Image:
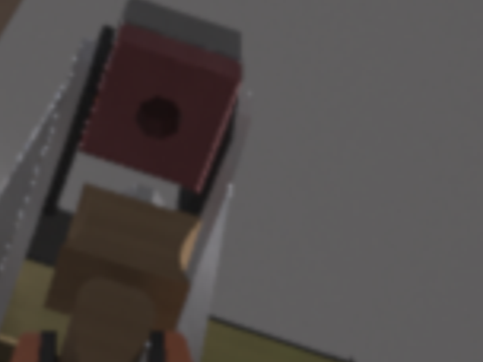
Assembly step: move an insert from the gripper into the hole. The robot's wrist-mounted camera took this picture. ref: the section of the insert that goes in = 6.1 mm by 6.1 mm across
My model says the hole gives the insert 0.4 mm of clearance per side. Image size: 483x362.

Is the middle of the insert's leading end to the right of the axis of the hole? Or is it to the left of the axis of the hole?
left

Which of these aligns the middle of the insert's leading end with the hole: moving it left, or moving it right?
right

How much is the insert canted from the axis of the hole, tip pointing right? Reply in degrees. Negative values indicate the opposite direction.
+3

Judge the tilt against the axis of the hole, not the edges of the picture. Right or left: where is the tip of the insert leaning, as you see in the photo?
right

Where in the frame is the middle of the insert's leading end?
(140, 205)

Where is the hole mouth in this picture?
(158, 118)

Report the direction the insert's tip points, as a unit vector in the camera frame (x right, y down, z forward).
[0.13, -0.36, 0.92]

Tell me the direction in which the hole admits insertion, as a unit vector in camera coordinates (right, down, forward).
[0.09, -0.38, 0.92]

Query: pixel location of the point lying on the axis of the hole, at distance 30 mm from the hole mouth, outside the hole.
(146, 205)

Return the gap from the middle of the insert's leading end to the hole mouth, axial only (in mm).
28 mm

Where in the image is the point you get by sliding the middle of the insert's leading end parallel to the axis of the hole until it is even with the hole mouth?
(152, 122)

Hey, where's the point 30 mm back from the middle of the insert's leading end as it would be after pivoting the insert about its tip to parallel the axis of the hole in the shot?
(122, 322)

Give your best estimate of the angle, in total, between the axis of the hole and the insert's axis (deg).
3°
